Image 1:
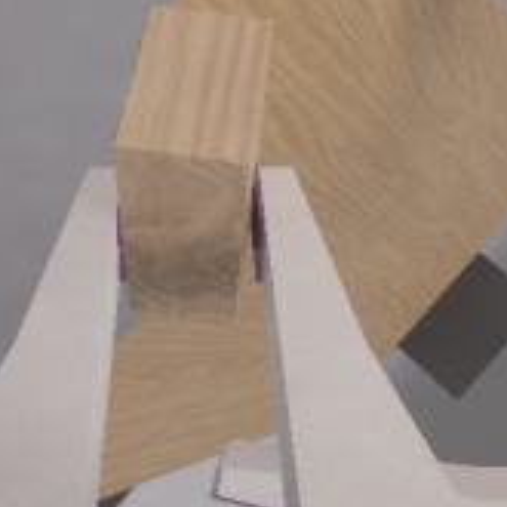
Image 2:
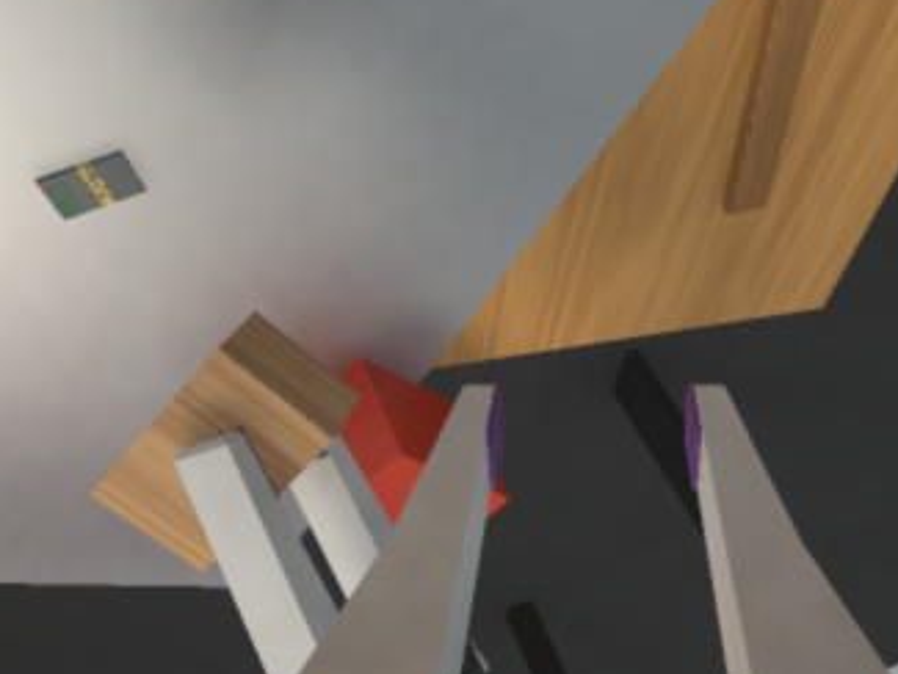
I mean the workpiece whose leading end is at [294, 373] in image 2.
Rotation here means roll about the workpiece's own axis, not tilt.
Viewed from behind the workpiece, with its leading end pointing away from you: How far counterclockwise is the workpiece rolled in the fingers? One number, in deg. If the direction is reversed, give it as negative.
-10
